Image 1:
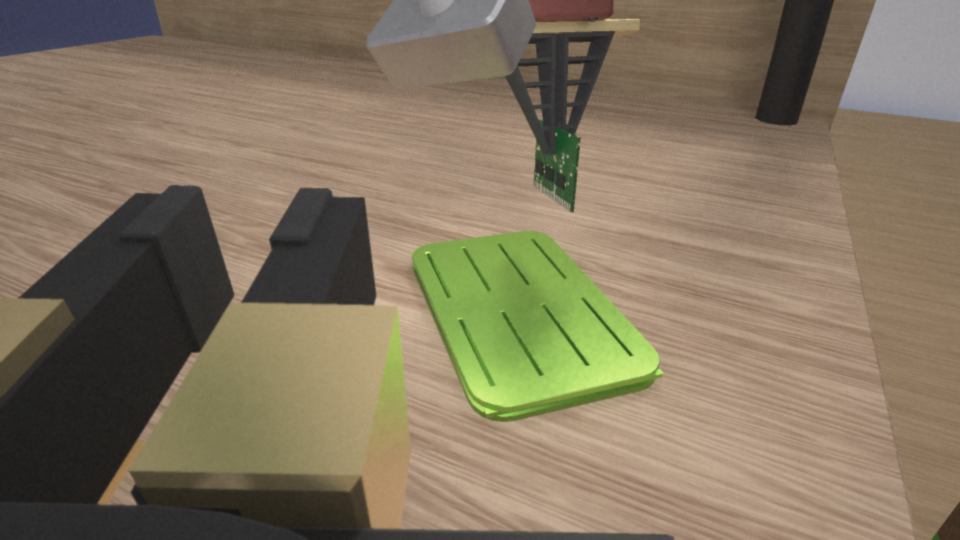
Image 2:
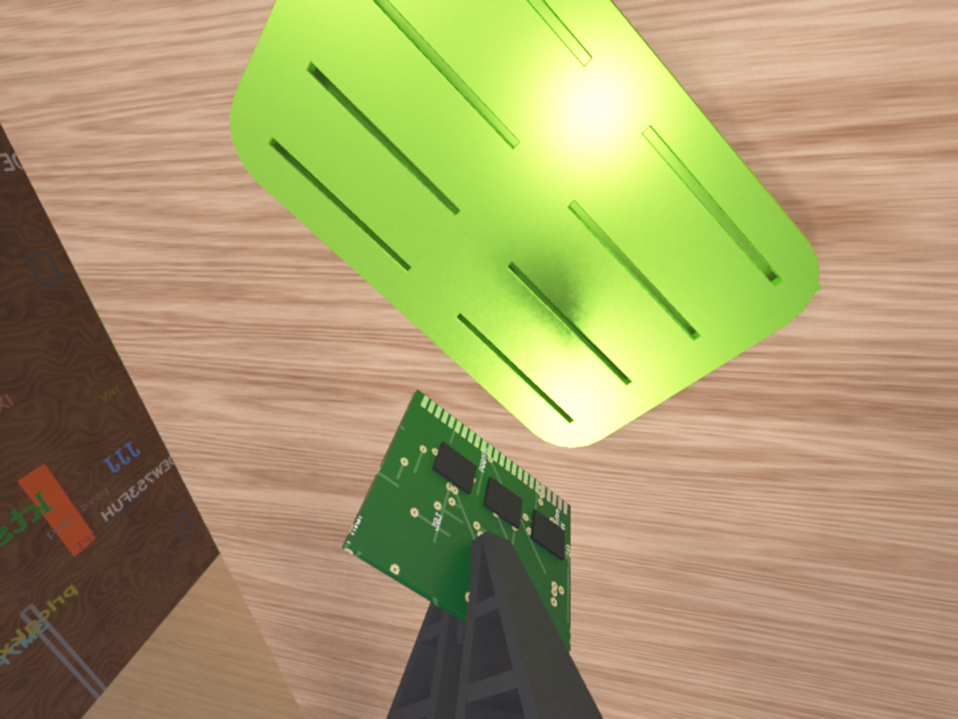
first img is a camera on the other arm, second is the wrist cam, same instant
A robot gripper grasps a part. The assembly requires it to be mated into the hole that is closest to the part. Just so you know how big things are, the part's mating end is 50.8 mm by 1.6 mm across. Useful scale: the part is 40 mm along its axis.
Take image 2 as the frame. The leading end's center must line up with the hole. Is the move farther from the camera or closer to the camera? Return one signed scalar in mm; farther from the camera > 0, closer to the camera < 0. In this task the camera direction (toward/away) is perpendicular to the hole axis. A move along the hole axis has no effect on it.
-0.6
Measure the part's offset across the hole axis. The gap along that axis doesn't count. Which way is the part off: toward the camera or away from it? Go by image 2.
Away from the camera, 0.6 mm.
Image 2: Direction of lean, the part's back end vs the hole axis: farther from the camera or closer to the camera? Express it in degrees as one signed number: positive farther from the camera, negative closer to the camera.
4
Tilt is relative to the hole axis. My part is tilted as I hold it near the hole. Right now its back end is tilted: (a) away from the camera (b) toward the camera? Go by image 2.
a
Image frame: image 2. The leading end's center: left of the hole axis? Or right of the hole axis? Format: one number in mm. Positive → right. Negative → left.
1.0
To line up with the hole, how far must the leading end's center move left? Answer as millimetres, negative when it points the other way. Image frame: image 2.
1.0
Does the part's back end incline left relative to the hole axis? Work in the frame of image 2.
no
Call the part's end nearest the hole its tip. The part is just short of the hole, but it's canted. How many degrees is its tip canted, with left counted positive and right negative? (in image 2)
+4°
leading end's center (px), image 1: [552, 198]
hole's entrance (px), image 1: [547, 257]
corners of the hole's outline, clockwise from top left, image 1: [530, 238], [533, 238], [567, 277], [564, 278]
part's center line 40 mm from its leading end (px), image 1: [557, 128]
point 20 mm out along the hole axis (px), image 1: [550, 227]
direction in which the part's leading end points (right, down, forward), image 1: [-0.01, 0.90, 0.43]
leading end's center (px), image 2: [496, 451]
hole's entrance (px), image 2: [516, 370]
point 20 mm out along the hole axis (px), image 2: [506, 406]
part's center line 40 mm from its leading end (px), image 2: [465, 618]
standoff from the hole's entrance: 38.4 mm
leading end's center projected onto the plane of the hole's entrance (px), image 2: [519, 373]
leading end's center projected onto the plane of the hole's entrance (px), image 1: [546, 256]
